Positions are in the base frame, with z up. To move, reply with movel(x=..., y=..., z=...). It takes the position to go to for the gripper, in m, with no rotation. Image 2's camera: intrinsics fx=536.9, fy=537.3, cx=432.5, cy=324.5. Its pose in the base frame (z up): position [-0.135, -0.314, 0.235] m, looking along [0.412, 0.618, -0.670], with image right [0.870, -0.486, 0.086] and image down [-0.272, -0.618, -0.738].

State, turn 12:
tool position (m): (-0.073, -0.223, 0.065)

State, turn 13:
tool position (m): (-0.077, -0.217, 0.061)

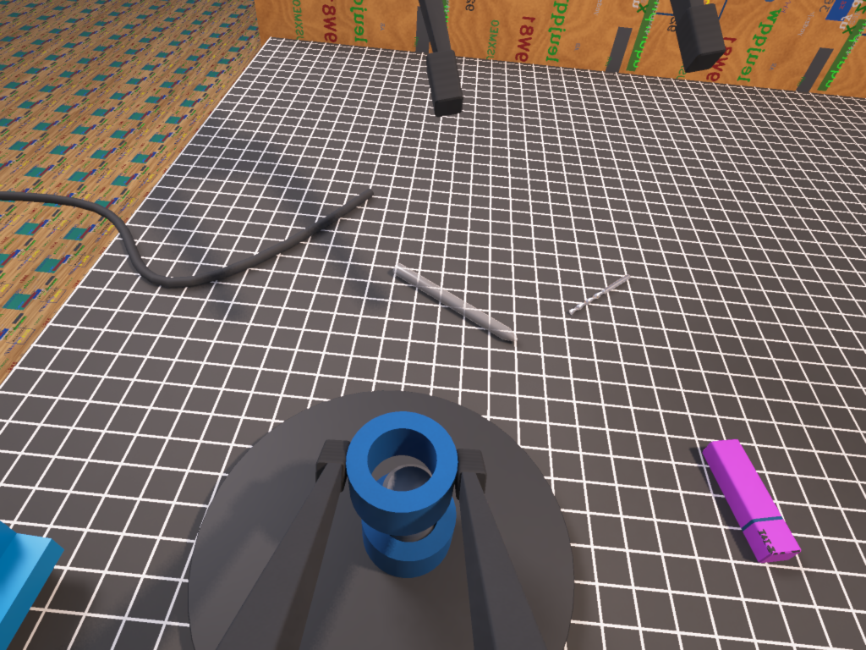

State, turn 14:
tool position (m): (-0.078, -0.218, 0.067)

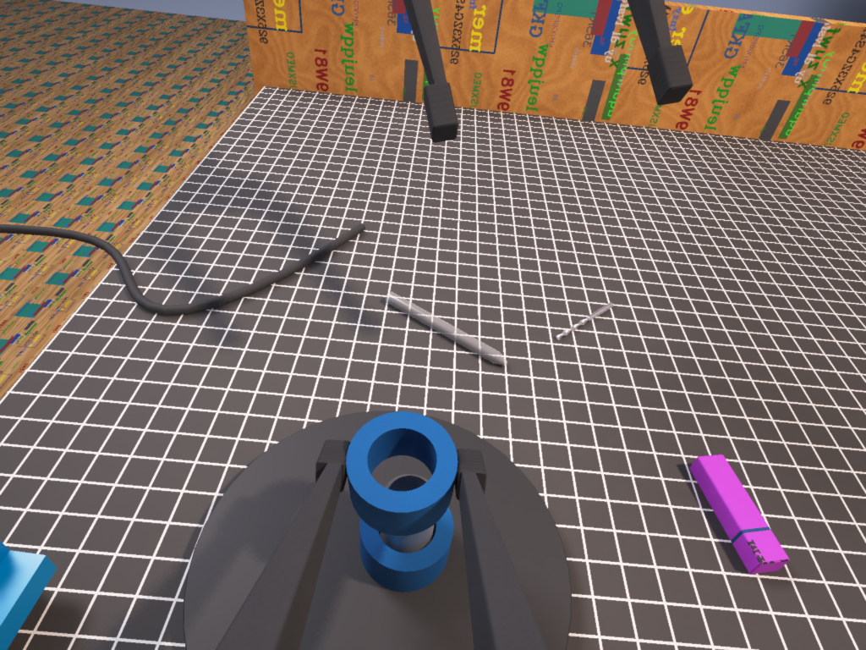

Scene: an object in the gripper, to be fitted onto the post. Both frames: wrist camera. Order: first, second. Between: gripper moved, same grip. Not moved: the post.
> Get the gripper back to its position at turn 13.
movel(x=-0.077, y=-0.217, z=0.061)
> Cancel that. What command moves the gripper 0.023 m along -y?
movel(x=-0.078, y=-0.241, z=0.067)
